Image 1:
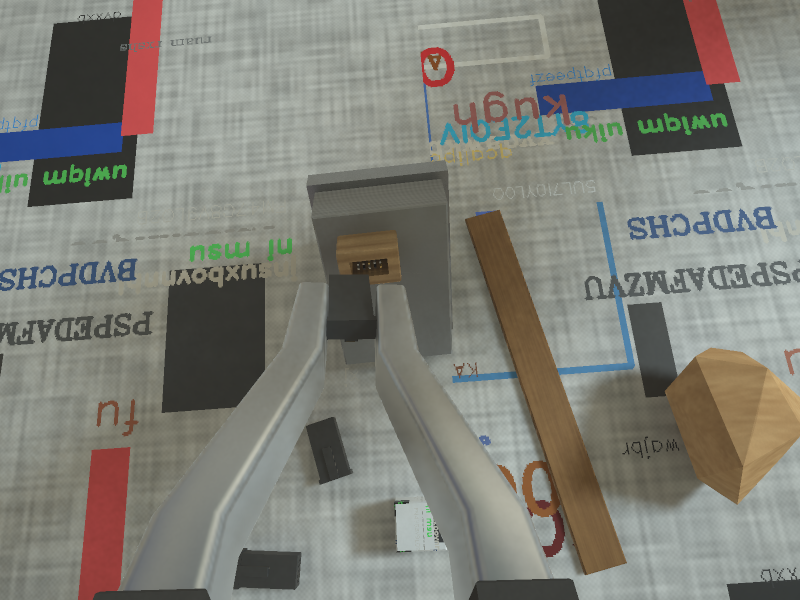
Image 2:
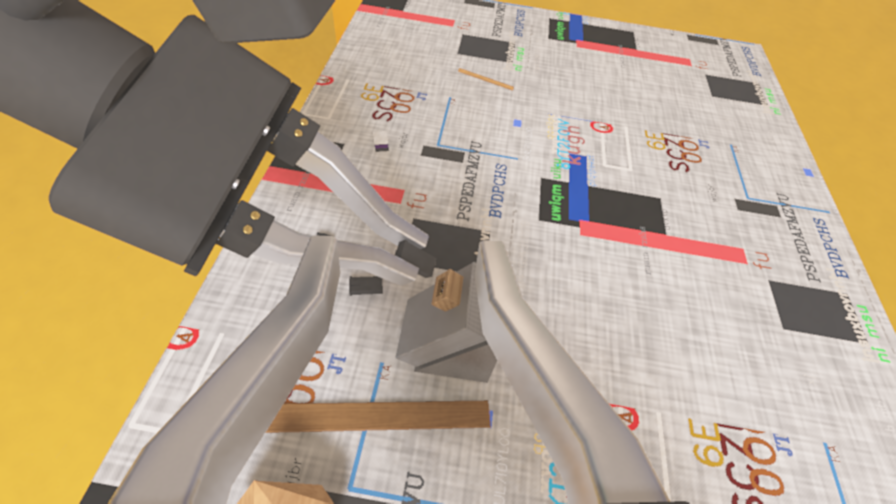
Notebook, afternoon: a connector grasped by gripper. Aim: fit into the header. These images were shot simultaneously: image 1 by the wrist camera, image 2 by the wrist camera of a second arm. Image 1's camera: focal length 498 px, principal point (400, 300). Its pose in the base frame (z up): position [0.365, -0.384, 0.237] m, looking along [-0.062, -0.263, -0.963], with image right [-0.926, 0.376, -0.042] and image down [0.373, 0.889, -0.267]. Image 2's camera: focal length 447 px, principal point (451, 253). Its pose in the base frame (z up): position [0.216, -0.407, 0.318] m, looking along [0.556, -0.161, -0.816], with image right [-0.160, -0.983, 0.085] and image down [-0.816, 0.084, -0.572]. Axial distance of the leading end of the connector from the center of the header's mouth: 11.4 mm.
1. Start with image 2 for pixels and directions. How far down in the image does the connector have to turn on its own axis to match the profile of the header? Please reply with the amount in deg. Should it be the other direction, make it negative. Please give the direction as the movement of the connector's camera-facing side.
-10
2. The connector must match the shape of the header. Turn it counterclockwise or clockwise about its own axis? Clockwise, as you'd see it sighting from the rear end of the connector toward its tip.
counterclockwise
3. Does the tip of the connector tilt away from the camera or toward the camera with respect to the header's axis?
away
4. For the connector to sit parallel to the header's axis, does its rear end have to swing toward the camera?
no
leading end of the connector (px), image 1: (348, 282)
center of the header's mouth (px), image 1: (369, 268)
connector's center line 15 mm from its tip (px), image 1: (350, 307)
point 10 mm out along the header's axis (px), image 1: (369, 285)
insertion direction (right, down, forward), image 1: [-0.06, -0.64, 0.77]
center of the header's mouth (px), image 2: (440, 286)
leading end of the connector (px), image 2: (431, 268)
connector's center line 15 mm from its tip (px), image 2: (413, 258)
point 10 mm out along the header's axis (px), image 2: (428, 280)
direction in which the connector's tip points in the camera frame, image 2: [0.71, 0.42, 0.56]
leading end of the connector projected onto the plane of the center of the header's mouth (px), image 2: (445, 276)
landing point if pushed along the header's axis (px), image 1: (349, 262)
